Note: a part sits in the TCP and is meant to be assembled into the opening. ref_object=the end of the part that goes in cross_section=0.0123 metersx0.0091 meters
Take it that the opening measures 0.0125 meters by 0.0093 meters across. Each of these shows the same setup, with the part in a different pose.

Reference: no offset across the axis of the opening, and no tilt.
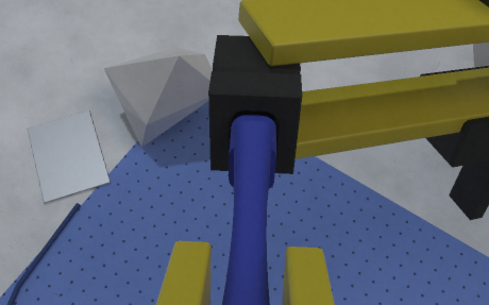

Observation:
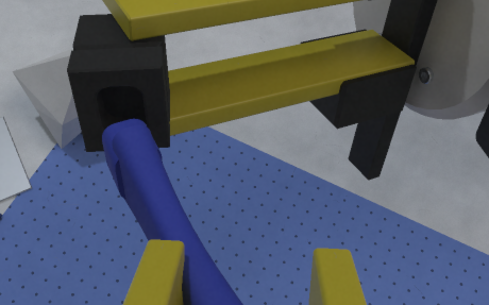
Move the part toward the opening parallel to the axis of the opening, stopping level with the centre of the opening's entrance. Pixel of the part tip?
(127, 122)
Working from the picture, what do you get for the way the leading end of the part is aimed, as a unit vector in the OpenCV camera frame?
[-0.43, -0.62, 0.66]

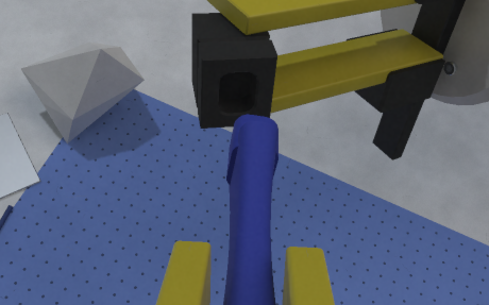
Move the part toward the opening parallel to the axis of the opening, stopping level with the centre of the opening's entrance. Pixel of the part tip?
(234, 69)
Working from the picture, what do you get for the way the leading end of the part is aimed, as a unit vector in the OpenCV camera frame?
[0.06, -0.66, 0.75]

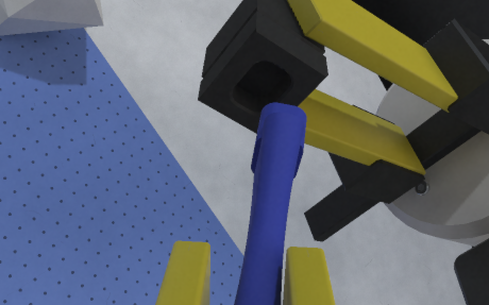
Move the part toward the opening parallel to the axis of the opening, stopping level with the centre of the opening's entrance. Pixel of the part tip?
(280, 100)
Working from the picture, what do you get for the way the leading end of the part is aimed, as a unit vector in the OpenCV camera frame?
[0.16, -0.72, 0.67]

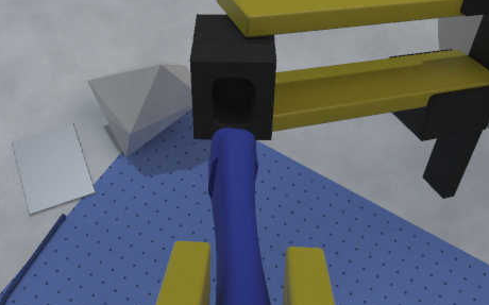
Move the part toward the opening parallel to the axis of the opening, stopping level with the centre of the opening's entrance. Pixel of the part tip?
(232, 119)
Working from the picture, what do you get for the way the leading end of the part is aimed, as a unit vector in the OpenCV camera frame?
[-0.03, -0.59, 0.81]
